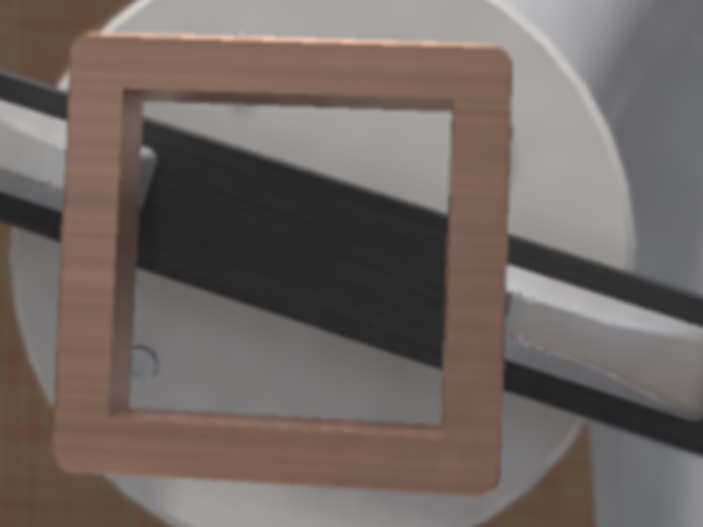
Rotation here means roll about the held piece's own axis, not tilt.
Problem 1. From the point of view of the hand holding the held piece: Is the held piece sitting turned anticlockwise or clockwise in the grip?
clockwise
